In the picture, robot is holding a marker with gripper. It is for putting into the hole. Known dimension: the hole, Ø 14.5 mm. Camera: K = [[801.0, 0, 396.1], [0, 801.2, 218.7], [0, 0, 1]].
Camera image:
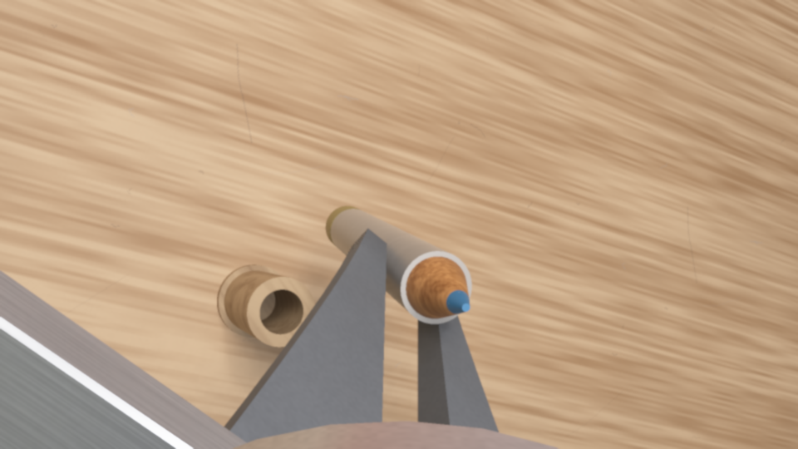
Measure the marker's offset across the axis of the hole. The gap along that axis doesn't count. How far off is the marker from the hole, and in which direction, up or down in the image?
30.4 mm up
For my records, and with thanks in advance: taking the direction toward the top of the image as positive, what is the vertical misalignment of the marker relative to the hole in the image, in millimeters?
+30.4 mm
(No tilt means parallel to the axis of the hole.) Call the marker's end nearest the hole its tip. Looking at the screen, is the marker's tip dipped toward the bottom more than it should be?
No
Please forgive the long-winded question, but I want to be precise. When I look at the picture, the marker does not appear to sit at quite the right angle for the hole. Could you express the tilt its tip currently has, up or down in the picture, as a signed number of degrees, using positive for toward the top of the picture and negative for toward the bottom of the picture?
+8°
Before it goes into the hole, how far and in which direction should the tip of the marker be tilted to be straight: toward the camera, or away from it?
9° toward the camera
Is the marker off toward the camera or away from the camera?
away from the camera
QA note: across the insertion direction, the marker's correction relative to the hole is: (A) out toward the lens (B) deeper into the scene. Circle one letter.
A
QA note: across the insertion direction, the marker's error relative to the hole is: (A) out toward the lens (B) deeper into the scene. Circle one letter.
B
